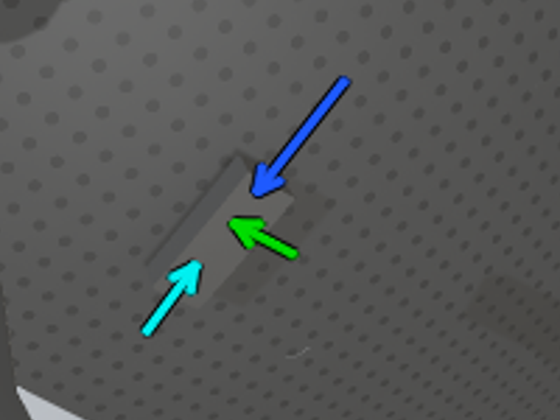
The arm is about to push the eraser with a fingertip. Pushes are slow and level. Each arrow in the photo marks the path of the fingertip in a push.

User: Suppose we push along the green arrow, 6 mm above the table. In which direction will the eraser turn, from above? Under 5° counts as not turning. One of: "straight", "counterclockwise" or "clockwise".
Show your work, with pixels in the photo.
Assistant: The push goes from (293, 254) to (235, 223).
In the photo, it goes mostly left.
The center of mass is at (218, 234).
The push's line passes above the center of mass.
Pushing left, above the center of mass, turns it counterclockwise.
Answer: counterclockwise
